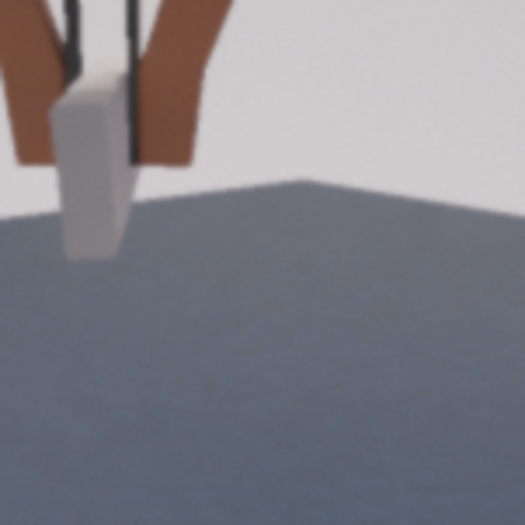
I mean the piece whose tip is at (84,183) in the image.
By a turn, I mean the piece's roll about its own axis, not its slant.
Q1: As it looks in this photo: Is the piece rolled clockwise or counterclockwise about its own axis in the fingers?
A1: counterclockwise
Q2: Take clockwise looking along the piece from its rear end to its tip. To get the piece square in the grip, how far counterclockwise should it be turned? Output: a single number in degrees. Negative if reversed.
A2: 3.7
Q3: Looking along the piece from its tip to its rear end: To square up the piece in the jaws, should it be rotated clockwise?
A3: yes
